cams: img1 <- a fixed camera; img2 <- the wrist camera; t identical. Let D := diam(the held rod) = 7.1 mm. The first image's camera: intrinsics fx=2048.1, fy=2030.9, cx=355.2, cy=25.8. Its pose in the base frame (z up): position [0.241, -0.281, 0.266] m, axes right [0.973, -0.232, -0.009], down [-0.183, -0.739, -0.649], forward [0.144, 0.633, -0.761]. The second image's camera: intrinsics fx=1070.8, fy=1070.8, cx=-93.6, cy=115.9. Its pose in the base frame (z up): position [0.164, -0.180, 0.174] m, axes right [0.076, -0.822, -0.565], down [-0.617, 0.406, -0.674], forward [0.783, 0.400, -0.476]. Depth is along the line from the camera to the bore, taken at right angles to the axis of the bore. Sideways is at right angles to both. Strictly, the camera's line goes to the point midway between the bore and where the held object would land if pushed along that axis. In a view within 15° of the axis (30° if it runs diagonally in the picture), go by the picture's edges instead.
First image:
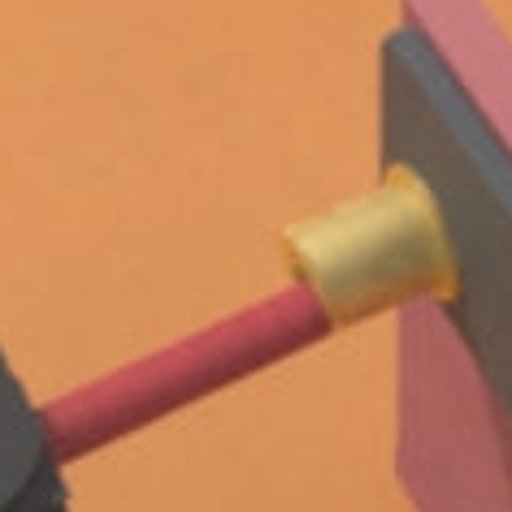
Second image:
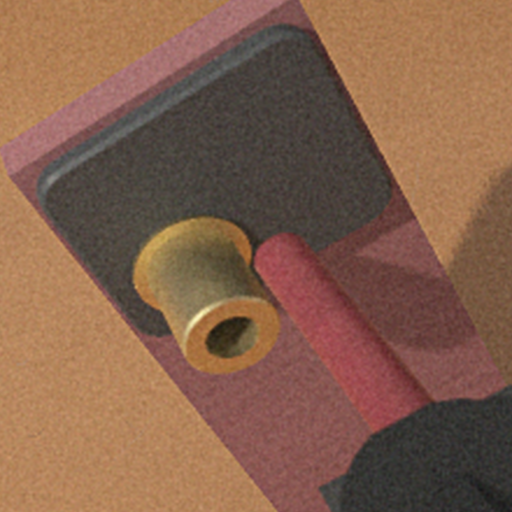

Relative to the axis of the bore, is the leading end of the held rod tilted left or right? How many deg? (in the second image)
left, 2 degrees

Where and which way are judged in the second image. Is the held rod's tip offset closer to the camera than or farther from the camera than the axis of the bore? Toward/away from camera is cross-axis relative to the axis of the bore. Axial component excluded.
closer

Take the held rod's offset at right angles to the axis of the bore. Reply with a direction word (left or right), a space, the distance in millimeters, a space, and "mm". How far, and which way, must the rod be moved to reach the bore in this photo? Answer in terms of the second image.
left 11.0 mm

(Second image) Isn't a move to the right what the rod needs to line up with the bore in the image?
No

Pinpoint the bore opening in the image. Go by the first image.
(303,283)

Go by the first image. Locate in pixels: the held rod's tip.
(317,308)

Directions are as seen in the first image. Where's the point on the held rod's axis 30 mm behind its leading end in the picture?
(75,424)

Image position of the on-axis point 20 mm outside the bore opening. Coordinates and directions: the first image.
(152,348)

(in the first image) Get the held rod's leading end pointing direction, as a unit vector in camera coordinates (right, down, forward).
[0.87, -0.38, 0.31]

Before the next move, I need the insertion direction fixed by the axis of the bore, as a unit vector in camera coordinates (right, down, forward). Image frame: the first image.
[0.89, -0.35, 0.29]

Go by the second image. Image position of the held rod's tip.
(279,253)

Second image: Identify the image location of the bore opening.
(232,337)

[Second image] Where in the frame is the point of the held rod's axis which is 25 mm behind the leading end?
(384,390)

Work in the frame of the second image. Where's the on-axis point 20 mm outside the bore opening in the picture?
(294,448)

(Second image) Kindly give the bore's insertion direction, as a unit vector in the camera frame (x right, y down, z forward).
[-0.12, -0.50, 0.86]

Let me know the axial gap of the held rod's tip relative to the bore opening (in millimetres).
3.5 mm

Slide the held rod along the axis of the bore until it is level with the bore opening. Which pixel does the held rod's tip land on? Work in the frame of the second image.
(267,237)

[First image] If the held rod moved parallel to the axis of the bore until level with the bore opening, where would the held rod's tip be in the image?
(345,296)
